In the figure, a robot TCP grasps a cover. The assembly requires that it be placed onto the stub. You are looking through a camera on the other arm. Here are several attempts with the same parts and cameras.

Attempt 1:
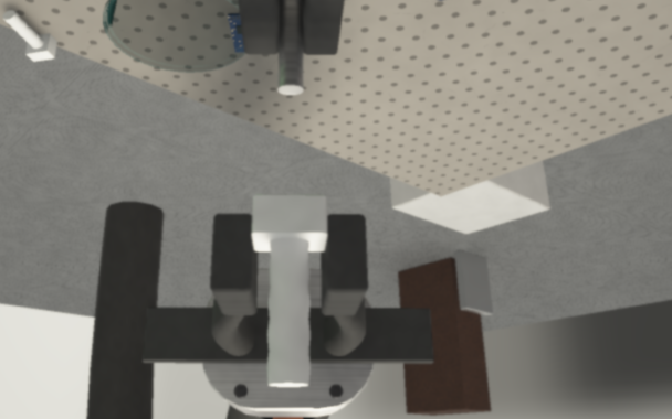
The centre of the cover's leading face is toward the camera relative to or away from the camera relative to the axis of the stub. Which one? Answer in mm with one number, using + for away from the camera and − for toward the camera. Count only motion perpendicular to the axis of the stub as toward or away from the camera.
0.0
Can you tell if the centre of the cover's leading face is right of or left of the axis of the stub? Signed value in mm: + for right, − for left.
0.0
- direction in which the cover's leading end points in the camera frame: [0.00, -0.93, 0.37]
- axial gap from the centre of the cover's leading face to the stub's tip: 29.0 mm

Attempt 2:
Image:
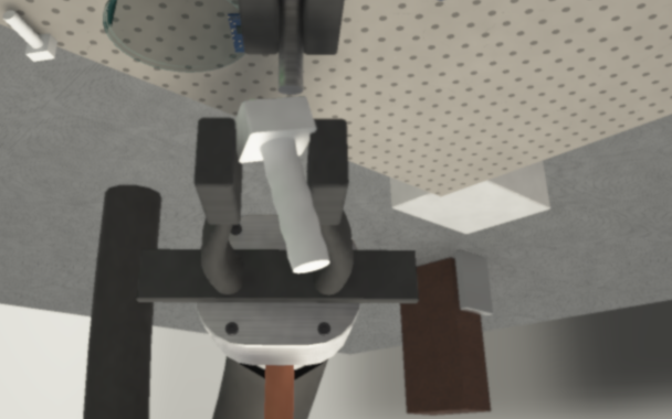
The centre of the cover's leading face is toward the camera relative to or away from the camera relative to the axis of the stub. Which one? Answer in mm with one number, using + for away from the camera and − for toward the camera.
-0.1
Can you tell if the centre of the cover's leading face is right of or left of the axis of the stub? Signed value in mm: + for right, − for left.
-5.2
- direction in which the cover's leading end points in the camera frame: [-0.26, -0.89, 0.36]
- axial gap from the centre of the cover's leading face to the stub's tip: 6.3 mm

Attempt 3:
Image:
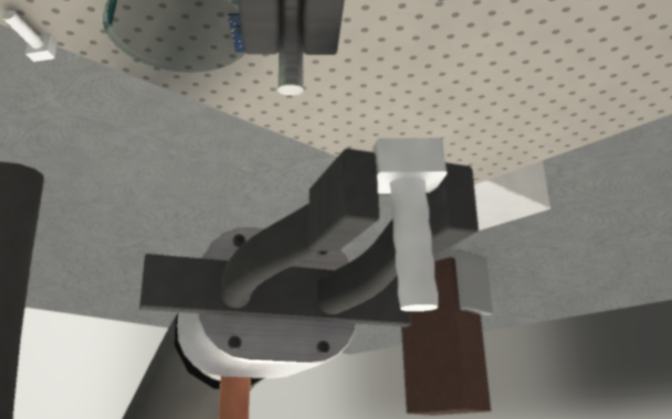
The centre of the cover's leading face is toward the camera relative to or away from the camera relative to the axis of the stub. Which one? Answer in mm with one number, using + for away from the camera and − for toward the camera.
9.5
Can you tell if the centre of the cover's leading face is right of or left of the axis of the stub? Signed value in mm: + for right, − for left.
26.5
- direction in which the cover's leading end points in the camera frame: [-0.03, -0.94, 0.35]
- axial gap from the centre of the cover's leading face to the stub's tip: 12.1 mm

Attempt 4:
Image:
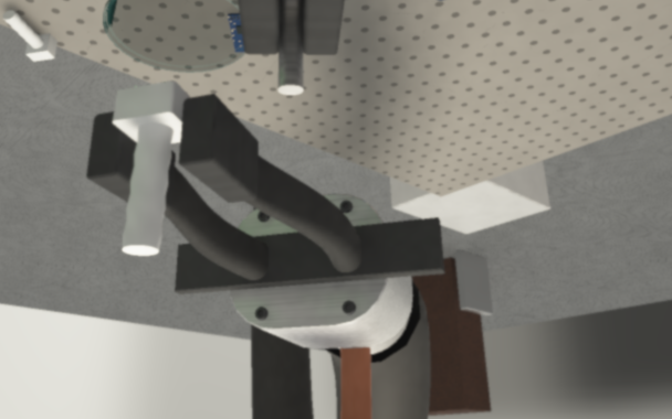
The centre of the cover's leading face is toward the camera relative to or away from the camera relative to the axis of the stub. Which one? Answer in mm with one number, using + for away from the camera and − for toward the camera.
6.8
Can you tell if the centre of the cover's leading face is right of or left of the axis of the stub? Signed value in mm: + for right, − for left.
-30.6
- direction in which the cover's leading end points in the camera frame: [0.03, -0.92, 0.40]
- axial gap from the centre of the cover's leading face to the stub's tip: 0.9 mm

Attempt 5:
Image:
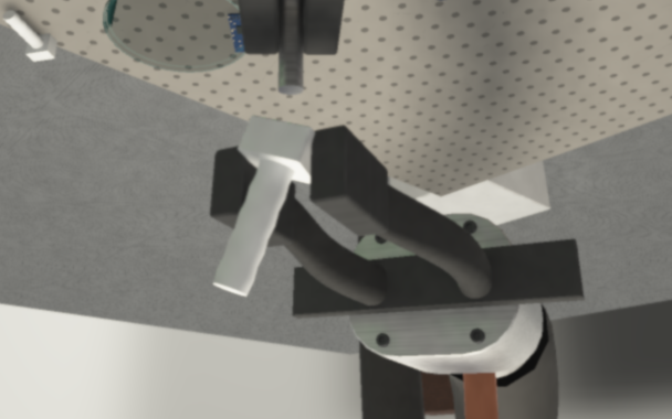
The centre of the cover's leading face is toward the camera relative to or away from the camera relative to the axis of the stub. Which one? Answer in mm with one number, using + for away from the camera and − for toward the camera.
0.0
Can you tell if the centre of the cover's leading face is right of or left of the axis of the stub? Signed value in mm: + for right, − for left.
0.0
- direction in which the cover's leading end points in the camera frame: [0.34, -0.90, 0.26]
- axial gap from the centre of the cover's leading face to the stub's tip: 11.4 mm

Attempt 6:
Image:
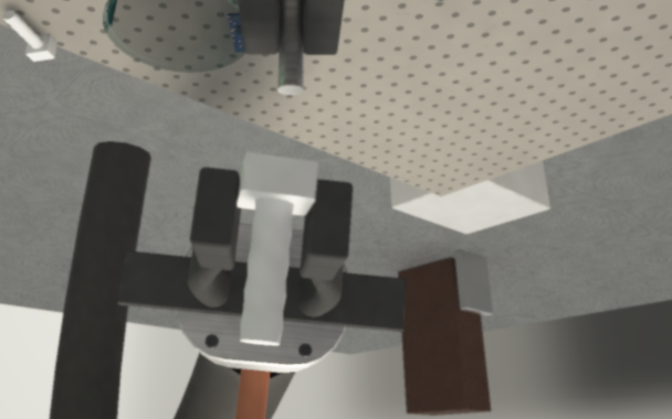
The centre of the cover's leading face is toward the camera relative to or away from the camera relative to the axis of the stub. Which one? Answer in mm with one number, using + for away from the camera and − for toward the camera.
-3.5
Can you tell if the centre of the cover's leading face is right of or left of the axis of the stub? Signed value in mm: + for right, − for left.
-2.6
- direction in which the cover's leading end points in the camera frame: [0.09, -0.95, 0.31]
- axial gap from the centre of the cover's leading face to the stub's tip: 21.2 mm

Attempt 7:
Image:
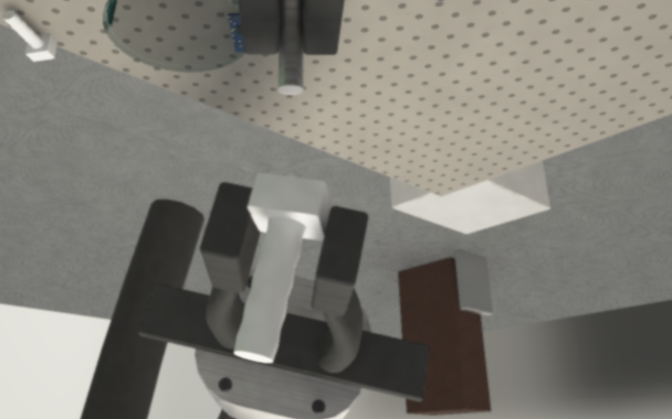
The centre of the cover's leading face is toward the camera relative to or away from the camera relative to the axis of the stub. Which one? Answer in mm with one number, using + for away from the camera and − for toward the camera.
1.4
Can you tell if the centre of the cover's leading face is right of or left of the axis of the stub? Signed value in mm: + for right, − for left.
1.3
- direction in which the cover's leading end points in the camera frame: [0.22, -0.88, 0.42]
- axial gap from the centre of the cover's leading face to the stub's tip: 24.8 mm

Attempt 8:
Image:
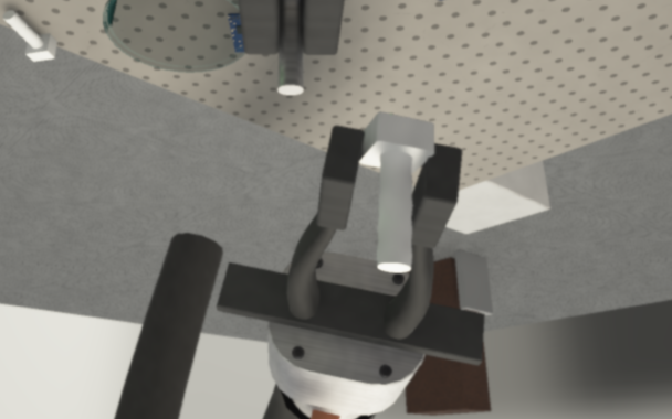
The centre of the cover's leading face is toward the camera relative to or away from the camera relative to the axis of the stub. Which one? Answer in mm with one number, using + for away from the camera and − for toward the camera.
20.5
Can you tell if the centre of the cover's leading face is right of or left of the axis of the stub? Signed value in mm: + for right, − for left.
26.0
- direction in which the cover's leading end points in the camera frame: [0.07, -0.91, 0.41]
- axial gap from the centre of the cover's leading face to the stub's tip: 0.9 mm
